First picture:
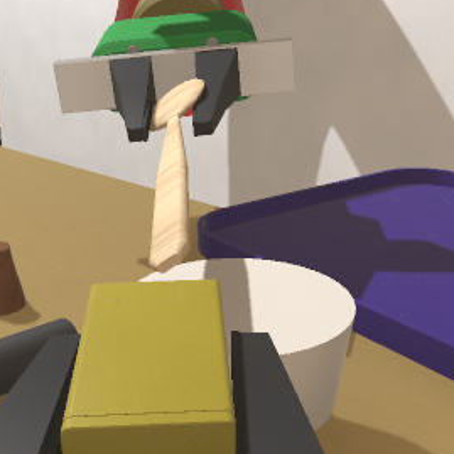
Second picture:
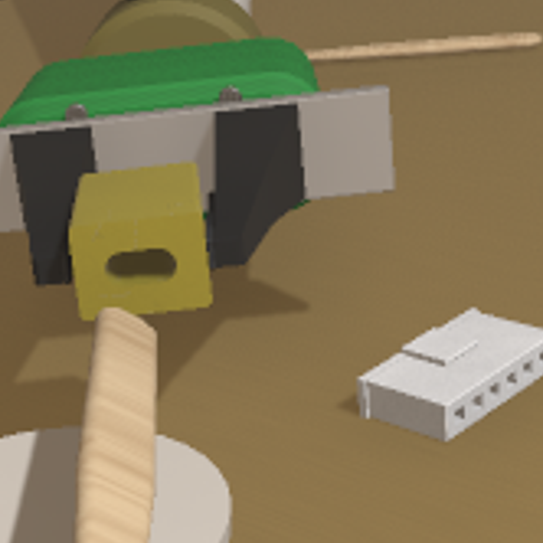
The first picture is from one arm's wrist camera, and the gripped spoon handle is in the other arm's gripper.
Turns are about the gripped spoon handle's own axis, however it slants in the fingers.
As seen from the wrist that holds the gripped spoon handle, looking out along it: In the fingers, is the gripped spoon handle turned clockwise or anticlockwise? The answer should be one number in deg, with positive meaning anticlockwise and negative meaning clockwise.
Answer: -31
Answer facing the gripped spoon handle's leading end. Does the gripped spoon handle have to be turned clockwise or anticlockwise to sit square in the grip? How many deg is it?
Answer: clockwise, 31 degrees
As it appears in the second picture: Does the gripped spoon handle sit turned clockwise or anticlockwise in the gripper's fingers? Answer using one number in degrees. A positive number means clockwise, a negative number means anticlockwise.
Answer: 31
